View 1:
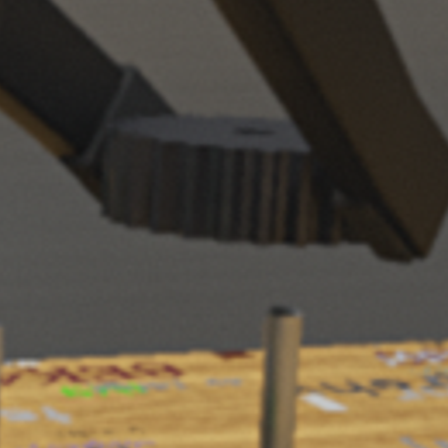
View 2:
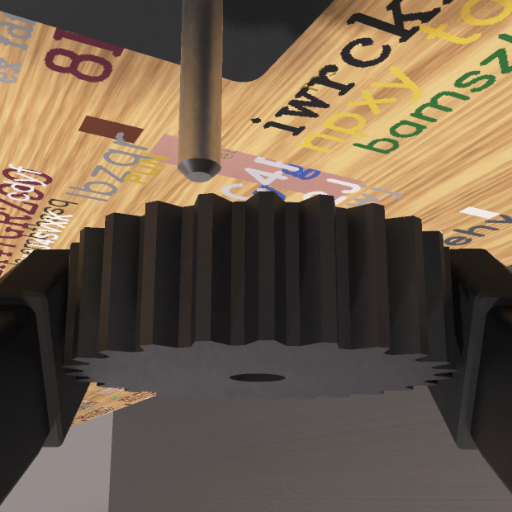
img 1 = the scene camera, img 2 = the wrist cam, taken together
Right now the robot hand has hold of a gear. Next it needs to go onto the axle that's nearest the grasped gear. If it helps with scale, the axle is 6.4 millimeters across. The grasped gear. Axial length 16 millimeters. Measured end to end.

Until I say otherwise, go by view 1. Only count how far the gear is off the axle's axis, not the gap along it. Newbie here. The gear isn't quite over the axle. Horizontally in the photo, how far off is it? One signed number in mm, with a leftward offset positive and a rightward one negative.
+7 mm
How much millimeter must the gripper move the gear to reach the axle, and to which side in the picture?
7 mm to the right
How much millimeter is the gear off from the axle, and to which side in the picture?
7 mm to the left
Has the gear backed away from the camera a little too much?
Yes
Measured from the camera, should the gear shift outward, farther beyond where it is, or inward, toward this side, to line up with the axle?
Inward
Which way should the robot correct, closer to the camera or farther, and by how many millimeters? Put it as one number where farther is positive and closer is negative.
-5 mm
